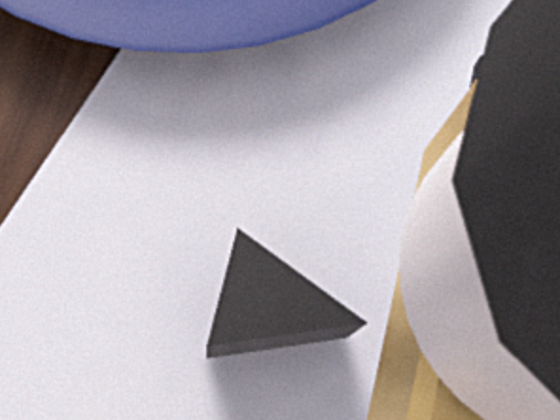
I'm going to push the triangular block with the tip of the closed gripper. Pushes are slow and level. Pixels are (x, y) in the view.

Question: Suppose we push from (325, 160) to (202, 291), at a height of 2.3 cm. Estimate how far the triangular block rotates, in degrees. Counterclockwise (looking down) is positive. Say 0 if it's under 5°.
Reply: 65
